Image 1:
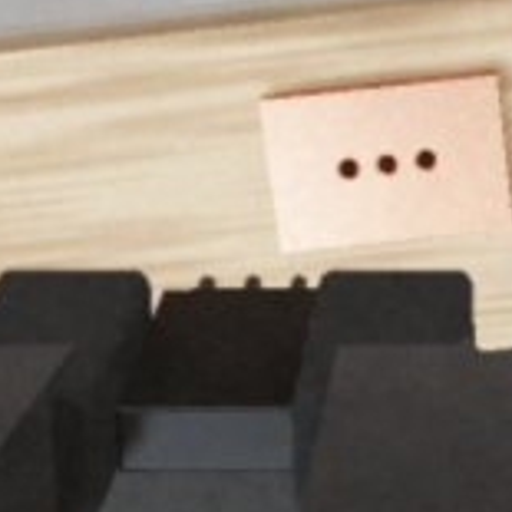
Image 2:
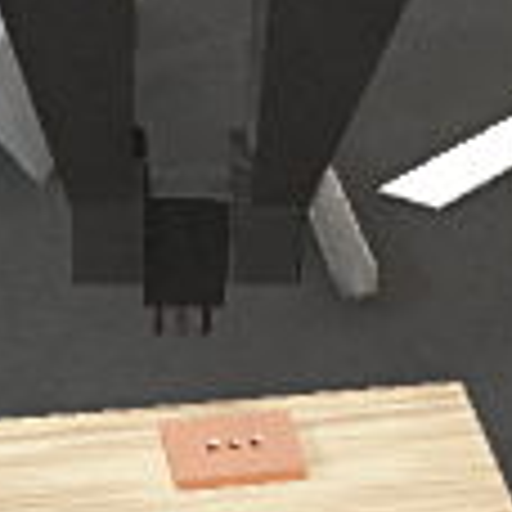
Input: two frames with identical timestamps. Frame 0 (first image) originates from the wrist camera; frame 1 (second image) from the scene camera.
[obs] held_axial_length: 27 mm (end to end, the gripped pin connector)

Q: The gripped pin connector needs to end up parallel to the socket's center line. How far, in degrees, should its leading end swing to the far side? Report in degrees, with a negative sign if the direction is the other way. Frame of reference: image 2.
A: -2
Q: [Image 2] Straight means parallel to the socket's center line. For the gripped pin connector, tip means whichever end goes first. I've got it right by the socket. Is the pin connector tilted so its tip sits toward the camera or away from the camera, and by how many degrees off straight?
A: Tip away from the camera, 2°
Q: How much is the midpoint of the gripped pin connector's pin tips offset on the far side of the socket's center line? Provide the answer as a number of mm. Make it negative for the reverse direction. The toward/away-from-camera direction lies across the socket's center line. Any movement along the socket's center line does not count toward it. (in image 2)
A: -3.6
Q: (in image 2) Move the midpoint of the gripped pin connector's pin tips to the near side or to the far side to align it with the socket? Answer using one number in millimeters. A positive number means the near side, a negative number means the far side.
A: -3.6
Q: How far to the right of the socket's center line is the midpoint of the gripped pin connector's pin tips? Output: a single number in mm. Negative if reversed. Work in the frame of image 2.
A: -8.9
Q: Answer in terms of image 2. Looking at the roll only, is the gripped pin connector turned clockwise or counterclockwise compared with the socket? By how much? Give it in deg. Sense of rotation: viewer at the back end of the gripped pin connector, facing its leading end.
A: 6° clockwise
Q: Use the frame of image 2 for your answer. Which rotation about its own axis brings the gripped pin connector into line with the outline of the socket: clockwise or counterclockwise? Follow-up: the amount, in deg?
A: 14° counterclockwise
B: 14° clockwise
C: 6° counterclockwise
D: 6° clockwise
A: C
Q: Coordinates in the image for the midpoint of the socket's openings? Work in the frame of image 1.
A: (387, 165)
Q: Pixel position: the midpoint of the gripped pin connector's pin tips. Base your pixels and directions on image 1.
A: (253, 283)
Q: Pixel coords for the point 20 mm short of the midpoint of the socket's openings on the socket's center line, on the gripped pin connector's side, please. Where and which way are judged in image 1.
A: (377, 232)
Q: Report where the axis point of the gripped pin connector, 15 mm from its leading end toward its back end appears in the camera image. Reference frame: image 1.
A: (231, 363)
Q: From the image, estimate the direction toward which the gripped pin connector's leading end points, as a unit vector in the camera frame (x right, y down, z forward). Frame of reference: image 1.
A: [-0.01, -0.31, 0.95]
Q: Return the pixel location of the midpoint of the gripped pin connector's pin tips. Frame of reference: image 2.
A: (181, 332)
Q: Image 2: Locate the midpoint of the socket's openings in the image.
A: (234, 444)
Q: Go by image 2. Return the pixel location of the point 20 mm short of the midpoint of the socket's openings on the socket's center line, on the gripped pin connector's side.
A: (240, 346)
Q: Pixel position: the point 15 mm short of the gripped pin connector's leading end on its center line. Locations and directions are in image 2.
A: (186, 253)
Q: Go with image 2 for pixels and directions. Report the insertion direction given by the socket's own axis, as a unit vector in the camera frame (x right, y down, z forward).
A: [-0.14, 0.69, 0.71]
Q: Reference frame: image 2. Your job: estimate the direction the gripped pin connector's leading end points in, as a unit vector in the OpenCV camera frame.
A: [-0.16, 0.66, 0.73]
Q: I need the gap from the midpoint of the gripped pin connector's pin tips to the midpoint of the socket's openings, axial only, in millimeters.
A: 24.7
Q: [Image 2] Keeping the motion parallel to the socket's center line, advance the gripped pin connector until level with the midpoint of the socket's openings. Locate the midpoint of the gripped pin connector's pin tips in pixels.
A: (176, 456)
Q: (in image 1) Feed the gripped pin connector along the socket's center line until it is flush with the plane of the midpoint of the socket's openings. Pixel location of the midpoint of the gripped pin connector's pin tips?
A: (284, 192)
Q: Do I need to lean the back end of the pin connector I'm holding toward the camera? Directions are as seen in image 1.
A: Yes.
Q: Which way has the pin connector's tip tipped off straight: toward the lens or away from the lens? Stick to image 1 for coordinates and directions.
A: Toward the lens, by 2°.
